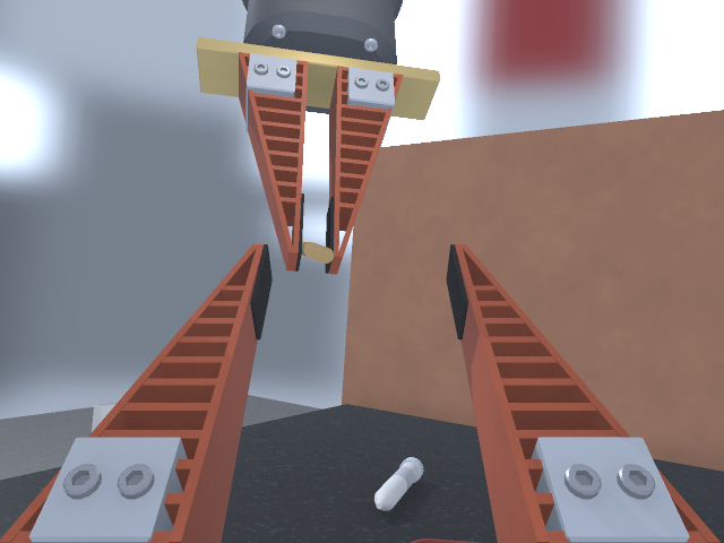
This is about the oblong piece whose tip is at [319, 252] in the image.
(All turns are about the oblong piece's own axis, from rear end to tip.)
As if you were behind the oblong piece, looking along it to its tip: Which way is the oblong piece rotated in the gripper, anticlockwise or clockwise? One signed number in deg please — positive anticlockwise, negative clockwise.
16

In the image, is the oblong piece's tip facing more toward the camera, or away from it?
Toward

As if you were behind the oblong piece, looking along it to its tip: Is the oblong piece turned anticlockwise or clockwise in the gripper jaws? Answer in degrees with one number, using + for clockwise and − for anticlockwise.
-16

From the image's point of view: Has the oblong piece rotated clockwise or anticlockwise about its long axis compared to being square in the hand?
Clockwise
